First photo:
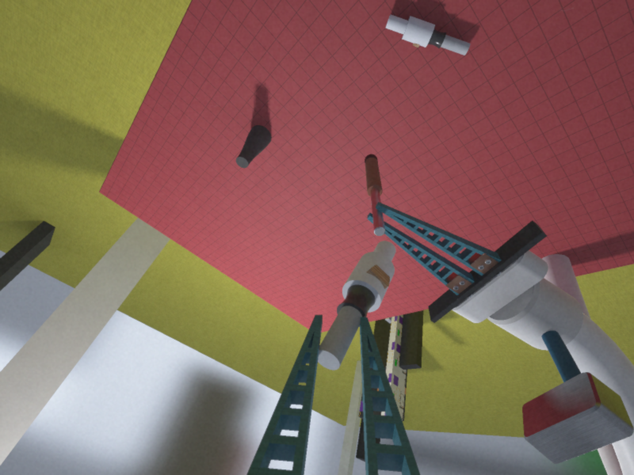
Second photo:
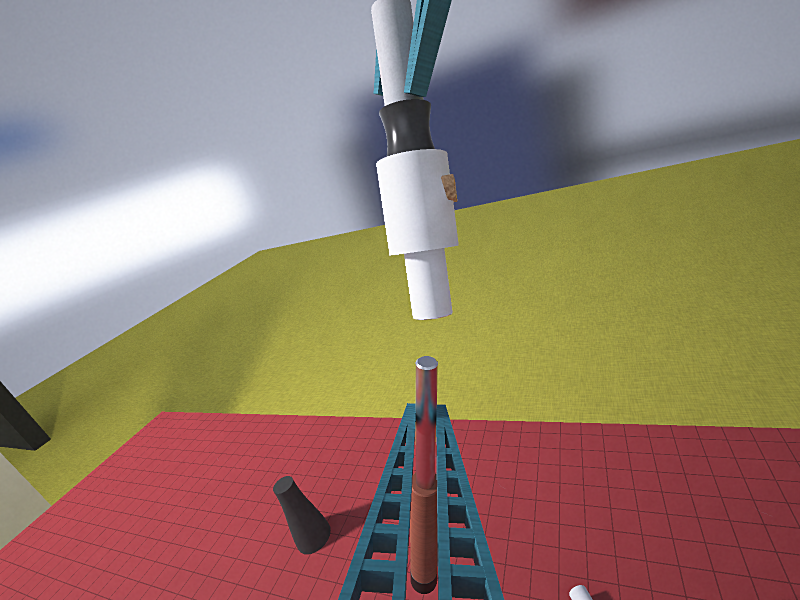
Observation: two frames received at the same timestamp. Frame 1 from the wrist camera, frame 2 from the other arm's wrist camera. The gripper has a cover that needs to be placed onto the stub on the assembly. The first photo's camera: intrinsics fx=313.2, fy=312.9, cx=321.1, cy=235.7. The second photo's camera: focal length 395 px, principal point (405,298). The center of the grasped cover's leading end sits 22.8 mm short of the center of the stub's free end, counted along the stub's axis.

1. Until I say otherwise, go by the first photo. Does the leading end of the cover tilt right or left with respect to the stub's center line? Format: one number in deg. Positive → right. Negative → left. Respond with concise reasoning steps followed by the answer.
Leading end at (386,249)
50 mm back along its center line: (364,290)
If it were straight, that would be at (393,297)
The difference has a component of 27.6 px left
At about 1.61 px/mm, that's 27.6 / 1.61 = 17.1 mm
Its rear end leans asin(17.1 / 50) = 20° that way, so its leading end points right
Answer: 20
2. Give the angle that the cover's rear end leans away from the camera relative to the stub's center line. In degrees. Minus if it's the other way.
-7
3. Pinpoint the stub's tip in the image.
(379,232)
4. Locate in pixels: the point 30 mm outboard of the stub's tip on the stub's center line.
(382,255)
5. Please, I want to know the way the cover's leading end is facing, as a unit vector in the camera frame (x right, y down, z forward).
[0.43, -0.49, 0.76]
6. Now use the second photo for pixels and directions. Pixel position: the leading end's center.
(432,315)
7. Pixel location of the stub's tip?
(426,361)
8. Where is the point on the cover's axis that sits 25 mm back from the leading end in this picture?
(423,247)
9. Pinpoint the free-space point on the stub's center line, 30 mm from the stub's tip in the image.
(427,294)
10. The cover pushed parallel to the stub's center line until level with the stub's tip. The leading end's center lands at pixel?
(431,365)
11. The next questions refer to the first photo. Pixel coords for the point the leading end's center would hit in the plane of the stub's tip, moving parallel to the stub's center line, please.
(383,231)
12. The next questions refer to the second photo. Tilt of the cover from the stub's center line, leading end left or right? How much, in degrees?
9 degrees right
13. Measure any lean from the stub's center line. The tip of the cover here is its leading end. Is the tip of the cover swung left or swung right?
It's swung right.
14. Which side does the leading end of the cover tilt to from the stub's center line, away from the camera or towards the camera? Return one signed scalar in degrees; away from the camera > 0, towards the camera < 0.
-19
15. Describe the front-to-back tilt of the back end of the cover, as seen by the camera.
Leaning away from the camera
